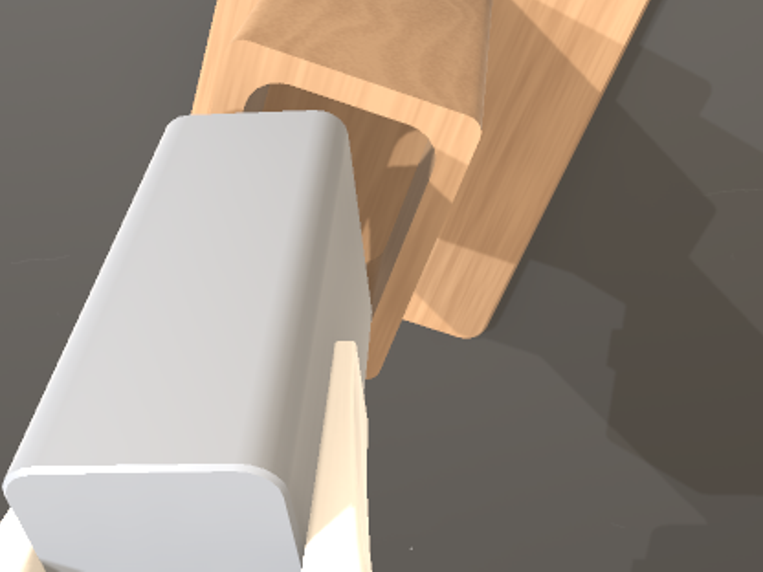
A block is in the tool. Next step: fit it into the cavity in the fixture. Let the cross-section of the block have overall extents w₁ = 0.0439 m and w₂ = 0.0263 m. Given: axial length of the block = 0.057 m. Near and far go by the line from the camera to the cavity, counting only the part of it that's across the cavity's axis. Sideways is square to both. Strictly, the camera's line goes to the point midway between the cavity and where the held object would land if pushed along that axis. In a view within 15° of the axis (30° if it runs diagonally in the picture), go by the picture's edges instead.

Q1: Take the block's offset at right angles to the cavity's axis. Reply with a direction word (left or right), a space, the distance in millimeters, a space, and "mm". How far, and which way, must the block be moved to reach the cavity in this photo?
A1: right 4.7 mm

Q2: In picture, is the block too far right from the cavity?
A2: No

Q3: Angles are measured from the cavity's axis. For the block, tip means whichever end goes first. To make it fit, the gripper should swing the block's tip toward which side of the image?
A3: Right

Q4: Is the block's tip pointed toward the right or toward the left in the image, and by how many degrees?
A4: Toward the left, 6°

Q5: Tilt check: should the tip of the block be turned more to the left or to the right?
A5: right

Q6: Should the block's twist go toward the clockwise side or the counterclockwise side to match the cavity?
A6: clockwise

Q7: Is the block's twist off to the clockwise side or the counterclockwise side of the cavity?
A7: counterclockwise

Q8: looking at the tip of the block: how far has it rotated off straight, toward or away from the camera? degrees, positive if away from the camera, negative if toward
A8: -3°

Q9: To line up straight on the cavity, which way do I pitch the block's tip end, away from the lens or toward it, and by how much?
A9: Away from the lens, 3°
